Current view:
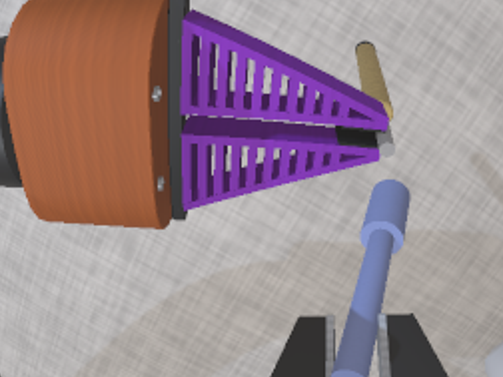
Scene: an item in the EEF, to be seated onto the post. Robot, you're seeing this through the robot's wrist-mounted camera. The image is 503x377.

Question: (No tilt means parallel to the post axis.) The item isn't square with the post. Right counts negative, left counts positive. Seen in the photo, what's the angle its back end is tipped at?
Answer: 12°
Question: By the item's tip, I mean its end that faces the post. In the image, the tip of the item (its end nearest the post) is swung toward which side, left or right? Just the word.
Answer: right
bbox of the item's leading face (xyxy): [371, 178, 410, 211]
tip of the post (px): (387, 150)
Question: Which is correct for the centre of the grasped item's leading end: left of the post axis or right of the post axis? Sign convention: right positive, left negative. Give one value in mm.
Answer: -1.7
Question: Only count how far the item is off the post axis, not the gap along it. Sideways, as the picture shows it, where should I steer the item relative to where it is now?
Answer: Further right
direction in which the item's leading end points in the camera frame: [0.22, -0.61, 0.76]
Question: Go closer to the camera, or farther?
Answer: Closer.
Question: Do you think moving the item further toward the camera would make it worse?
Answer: No
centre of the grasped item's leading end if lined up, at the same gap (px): (392, 177)
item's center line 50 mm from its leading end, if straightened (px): (409, 307)
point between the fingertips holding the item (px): (355, 324)
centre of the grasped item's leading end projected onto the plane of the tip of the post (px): (385, 167)
